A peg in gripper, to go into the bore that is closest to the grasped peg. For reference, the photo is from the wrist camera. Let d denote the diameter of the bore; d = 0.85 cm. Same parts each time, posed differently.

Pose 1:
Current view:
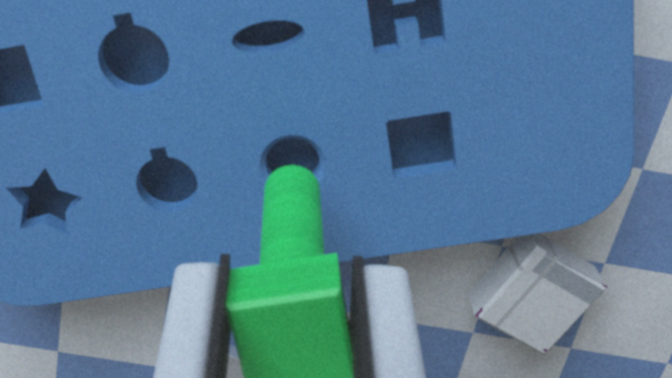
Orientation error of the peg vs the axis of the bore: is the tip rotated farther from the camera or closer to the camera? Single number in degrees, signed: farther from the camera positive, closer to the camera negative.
0
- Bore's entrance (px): [292, 165]
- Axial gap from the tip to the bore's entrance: 8 mm

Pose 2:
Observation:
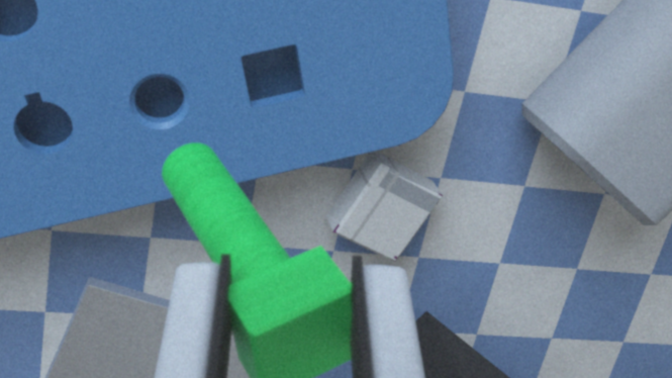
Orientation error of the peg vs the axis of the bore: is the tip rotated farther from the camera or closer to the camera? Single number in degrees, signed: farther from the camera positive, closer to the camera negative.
-11
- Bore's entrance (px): [159, 101]
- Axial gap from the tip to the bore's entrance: 28 mm
